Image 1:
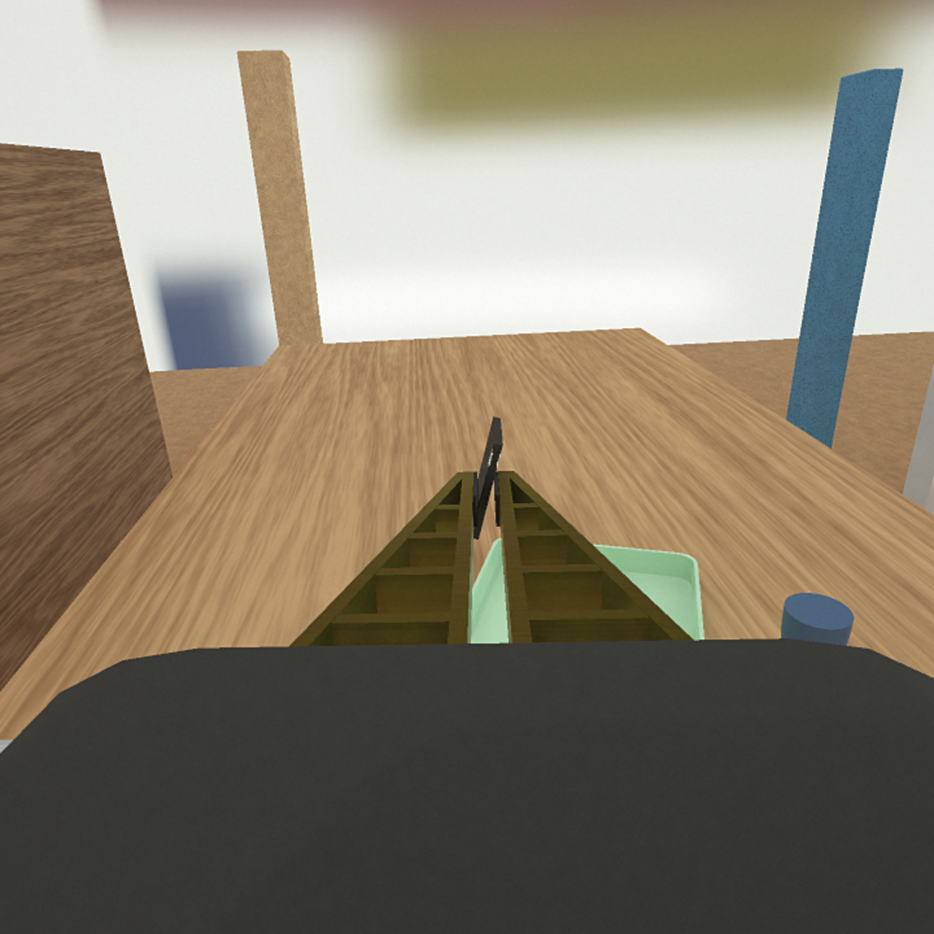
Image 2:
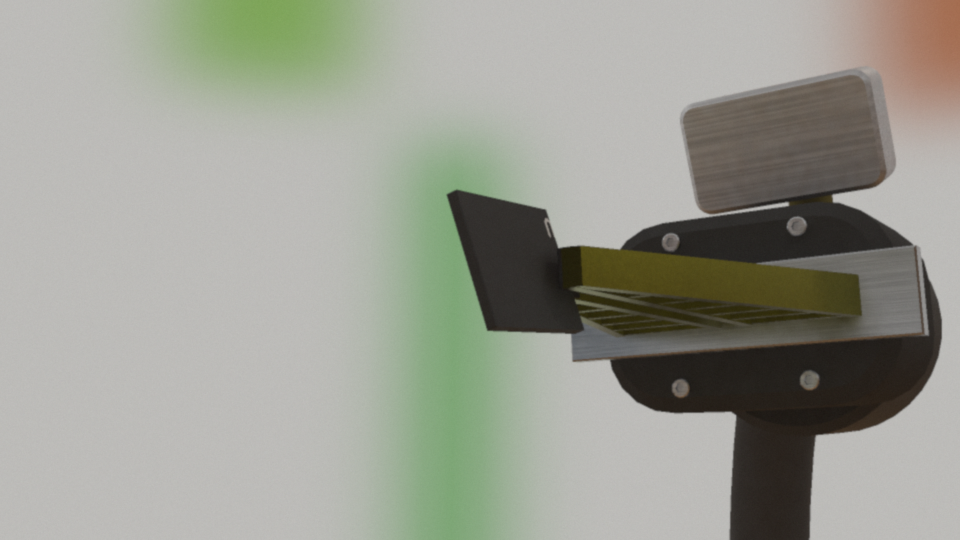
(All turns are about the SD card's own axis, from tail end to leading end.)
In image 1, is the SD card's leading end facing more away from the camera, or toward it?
away
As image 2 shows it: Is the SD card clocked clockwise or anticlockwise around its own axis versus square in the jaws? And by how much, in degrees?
anticlockwise, 15°
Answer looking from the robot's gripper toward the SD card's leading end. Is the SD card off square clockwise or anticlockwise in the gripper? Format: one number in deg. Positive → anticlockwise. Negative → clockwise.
-15
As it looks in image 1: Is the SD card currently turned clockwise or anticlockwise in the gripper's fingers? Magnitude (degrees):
clockwise, 15°
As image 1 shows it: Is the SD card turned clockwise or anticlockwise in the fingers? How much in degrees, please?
clockwise, 15°
